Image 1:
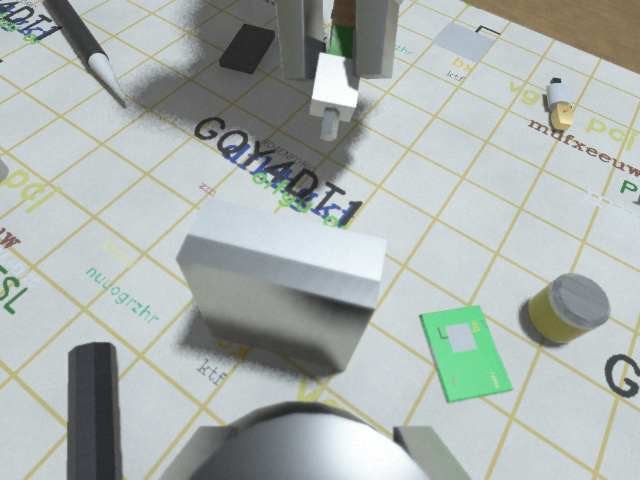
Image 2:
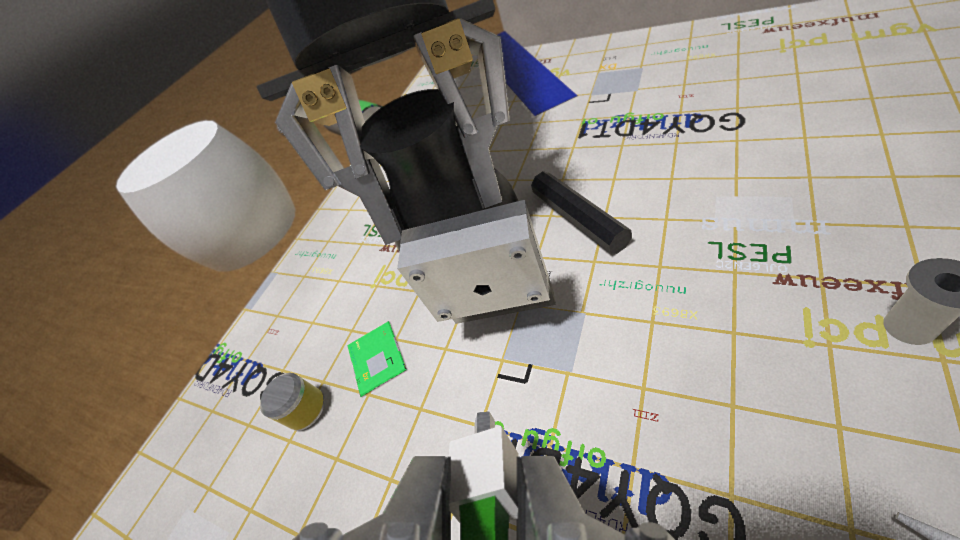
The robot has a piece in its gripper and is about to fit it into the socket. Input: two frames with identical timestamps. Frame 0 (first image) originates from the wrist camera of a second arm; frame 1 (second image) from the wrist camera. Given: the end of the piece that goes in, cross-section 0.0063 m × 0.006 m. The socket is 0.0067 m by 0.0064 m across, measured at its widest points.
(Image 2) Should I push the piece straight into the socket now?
No. Swing the piece's rear end 22° further from the camera, pivoting on its tip. Twist it 7° clockwise, as seen from its rear end. Move the piece 1.7 mm further from the camera. Then slide it straight in.
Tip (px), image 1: (327, 137)
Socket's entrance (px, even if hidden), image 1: (290, 257)
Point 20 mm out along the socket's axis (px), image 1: (306, 207)
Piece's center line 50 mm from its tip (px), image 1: (346, 19)
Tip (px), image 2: (484, 417)
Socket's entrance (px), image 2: (482, 289)
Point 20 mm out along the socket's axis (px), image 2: (483, 333)
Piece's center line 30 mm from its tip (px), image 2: (484, 513)
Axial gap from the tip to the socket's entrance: 51.2 mm
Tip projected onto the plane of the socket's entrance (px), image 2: (481, 287)
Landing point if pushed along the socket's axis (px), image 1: (290, 254)
